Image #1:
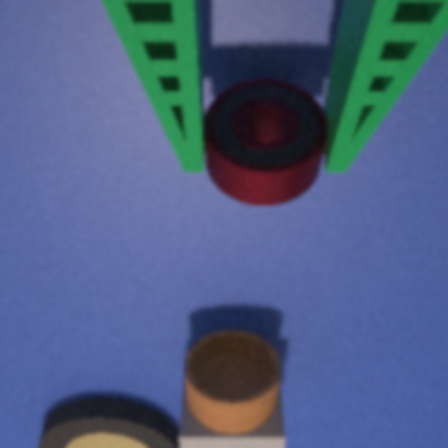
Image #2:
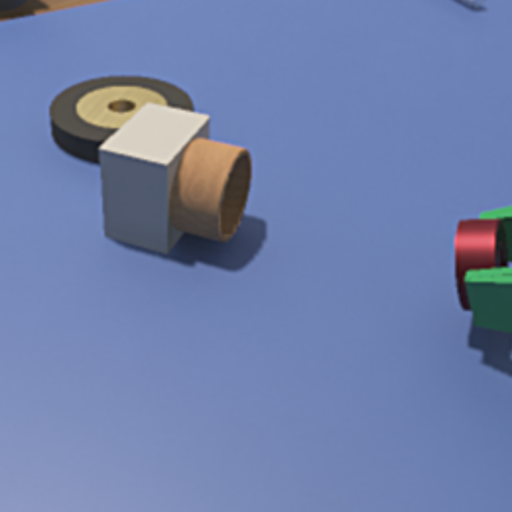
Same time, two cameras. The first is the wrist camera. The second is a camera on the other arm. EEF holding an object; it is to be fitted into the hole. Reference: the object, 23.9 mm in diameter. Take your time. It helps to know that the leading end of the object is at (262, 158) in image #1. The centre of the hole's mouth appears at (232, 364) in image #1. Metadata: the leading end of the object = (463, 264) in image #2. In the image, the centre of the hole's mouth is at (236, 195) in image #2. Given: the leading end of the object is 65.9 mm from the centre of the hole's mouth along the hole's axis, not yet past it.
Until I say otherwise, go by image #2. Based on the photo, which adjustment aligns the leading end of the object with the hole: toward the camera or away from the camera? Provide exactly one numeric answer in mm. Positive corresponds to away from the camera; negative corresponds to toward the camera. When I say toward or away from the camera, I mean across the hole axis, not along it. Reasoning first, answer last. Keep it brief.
Image #2: leading end at (463, 264), hole at (236, 195)
Image #1: leading end at (262, 158), hole at (232, 364)
Let g be the gap along the axis, d the offset away from image #2's camera, and s the offset downward in image #2
s ≈ 3.3 mm
In image #2 it looks 62.1 mm out along the axis: 0.96 g + 0.28 d = 62.1
In image #1 it looks 5.5 mm across the axis (right is positive): -0.83 d + 0.56 s = 5.5
Solving: g = 66.0 mm, d = -4.4 mm
Answer: 4.4

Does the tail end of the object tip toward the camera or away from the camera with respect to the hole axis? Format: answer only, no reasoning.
Toward

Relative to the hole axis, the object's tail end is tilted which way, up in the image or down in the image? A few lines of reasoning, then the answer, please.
Leading end at (463, 264)
10 mm back along its center line: (503, 264)
If it were straight, that would be at (503, 274)
The difference has a component of 9.9 px up in the image
At about 3.89 px/mm, that's 9.9 / 3.89 = 2.5 mm
Its tail end leans asin(2.5 / 10) = 14° that way, so its leading end points down in the image
Answer: Up
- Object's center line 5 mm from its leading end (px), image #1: (264, 141)
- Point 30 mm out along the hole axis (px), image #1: (233, 288)
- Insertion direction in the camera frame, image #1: [0.00, 0.66, 0.75]
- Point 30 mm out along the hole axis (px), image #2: (335, 220)
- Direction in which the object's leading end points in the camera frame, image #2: [-0.88, 0.05, 0.47]
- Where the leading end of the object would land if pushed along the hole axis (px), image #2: (229, 205)
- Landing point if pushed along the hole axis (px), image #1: (251, 364)

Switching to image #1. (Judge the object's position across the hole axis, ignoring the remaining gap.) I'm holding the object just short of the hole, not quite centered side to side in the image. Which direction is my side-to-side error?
Rightward.
